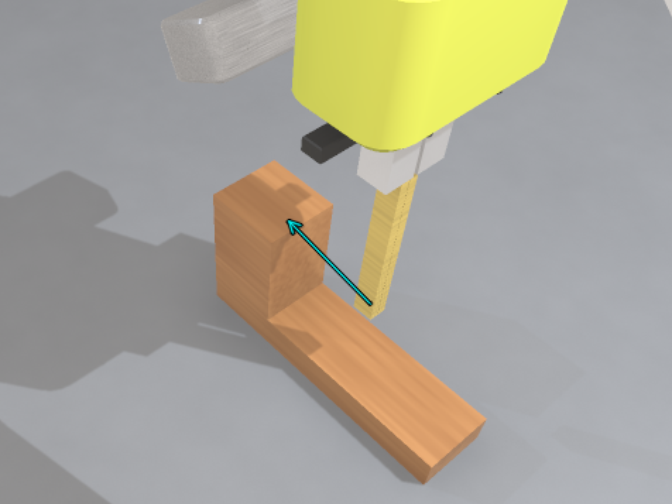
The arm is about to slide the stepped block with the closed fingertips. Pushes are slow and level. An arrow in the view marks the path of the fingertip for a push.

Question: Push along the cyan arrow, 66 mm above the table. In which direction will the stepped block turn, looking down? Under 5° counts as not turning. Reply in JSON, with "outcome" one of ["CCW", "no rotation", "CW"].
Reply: {"outcome": "no rotation"}
